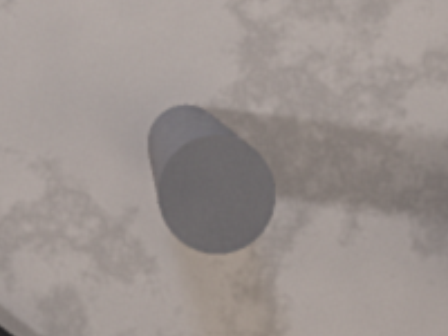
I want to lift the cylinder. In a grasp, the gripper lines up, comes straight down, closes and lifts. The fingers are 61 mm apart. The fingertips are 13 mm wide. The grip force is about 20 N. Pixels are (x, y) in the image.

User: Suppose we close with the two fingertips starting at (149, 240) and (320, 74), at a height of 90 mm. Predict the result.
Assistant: It's held firmly, and lifts cleanly.
